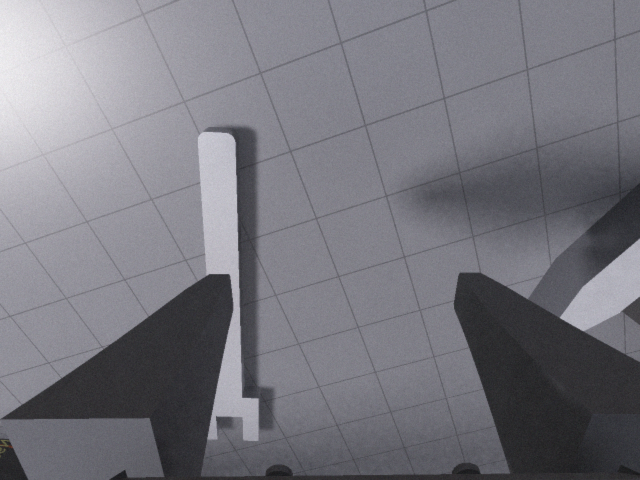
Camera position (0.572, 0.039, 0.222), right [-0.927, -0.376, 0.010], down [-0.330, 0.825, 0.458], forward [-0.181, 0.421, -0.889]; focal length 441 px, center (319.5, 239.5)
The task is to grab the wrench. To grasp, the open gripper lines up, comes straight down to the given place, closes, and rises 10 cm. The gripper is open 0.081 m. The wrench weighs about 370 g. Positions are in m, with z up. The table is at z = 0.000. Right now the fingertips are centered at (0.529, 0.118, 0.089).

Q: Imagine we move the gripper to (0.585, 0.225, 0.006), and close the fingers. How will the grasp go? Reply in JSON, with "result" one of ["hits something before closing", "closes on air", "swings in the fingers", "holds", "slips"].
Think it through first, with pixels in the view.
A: Open fingertips: (114, 321) and (247, 320)
Their height above the table: 0.006 m
Way in: clear.
The fingers overlap it by 0.005 m from their tips.
Width at the pads: 0.018 m
Once gripped, the pads press on it head-on.
Weight: about 370 g
Center of mass: (226, 323), 0.002 m horizontally from the middle of where it's gripped
The pads can hold that.
Answer: {"result": "holds"}

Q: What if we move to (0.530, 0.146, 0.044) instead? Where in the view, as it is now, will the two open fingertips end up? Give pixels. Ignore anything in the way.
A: (228, 284) and (397, 282)

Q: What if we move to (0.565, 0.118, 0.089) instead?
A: (133, 259) and (367, 257)
